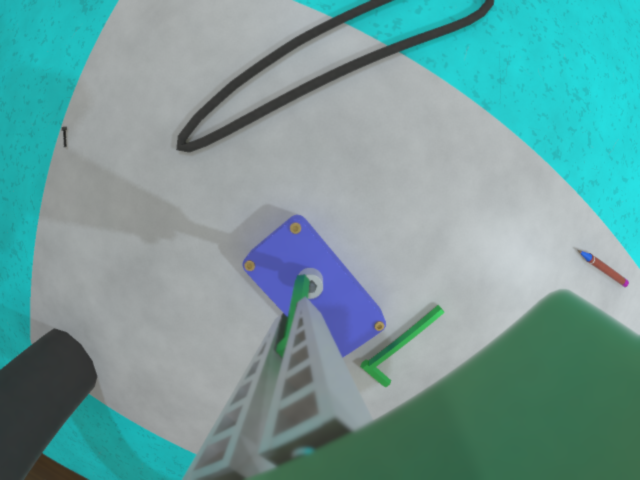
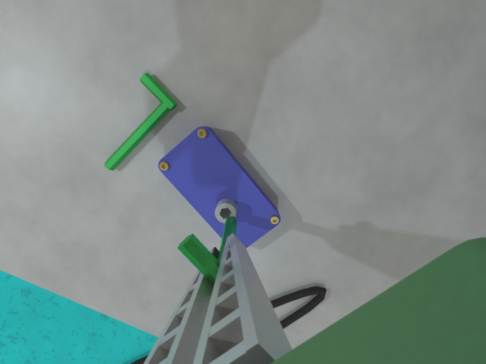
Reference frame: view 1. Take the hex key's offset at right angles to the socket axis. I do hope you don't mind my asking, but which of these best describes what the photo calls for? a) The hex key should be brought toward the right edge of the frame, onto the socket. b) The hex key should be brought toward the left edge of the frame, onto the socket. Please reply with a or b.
a

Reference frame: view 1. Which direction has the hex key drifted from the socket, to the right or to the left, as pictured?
It has drifted to the left.

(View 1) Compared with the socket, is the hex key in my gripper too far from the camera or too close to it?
It's too close to the camera.

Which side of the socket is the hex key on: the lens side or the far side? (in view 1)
the lens side

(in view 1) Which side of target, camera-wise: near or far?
Near.
